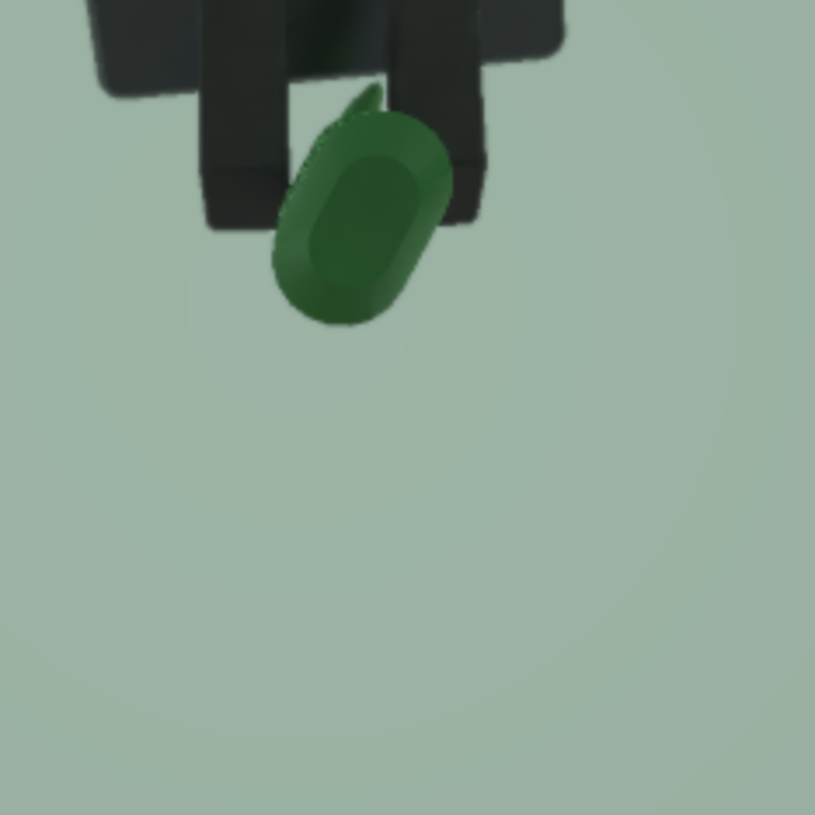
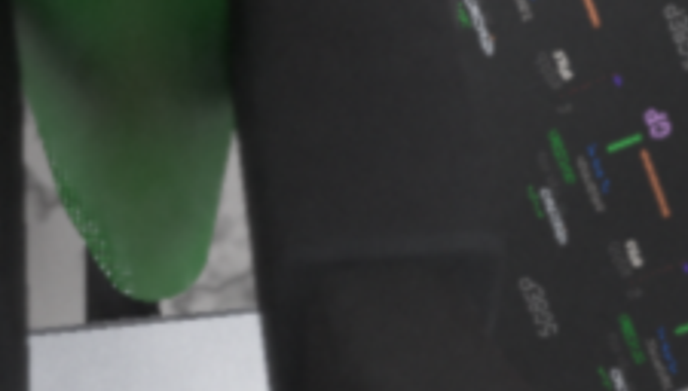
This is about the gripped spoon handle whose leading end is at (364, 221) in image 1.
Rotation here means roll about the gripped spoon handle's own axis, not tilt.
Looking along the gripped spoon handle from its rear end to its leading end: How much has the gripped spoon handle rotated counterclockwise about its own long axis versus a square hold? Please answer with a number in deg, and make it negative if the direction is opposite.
29.7
